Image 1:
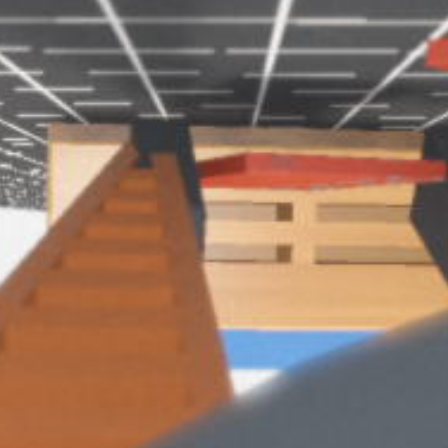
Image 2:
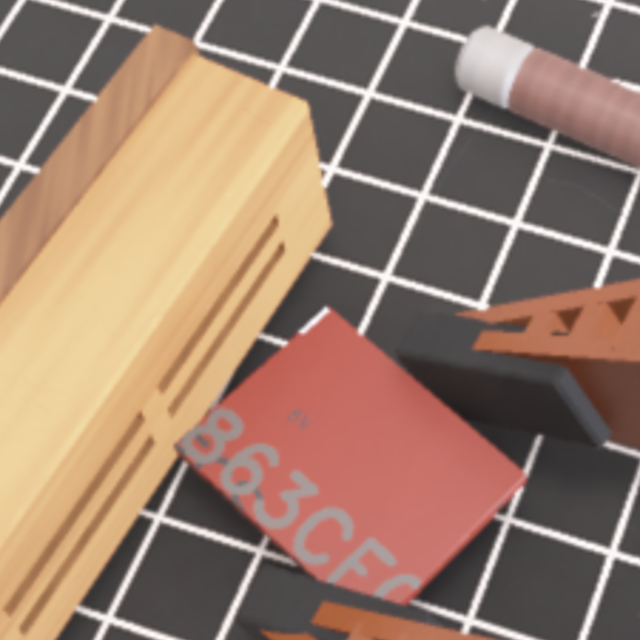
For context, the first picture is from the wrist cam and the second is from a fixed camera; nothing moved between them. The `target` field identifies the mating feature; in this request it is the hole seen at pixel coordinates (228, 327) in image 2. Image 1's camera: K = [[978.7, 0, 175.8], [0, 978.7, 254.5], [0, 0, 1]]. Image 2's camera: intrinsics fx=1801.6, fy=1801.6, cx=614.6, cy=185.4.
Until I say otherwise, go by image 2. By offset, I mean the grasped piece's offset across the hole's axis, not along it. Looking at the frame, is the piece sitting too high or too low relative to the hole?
Too low
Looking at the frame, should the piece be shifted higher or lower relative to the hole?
Higher
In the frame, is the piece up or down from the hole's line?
It's down from the line in the frame.
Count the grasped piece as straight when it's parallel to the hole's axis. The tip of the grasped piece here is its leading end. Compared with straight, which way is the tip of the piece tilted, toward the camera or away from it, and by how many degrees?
Away from the camera, 5°
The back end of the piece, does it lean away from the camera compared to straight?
No
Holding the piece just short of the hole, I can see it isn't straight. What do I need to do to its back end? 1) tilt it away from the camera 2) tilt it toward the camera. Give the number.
1
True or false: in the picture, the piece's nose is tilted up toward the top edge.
True
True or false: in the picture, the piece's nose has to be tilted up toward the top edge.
False
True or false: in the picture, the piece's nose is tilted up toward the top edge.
True
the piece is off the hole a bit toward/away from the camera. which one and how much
away, 2.8 mm
